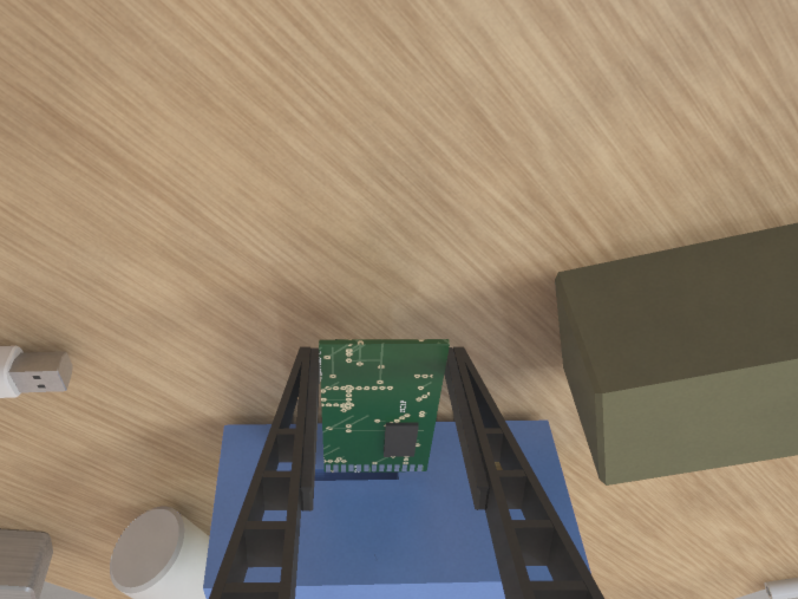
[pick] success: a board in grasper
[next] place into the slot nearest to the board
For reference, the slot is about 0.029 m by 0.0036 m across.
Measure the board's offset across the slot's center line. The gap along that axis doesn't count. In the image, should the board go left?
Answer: Yes
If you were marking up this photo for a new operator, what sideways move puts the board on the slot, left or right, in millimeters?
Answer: Left, 8.3 mm
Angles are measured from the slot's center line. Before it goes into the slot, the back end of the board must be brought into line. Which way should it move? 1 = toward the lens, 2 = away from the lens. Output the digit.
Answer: 2
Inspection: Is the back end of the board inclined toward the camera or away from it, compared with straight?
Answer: The back end is inclined 4° toward the camera.
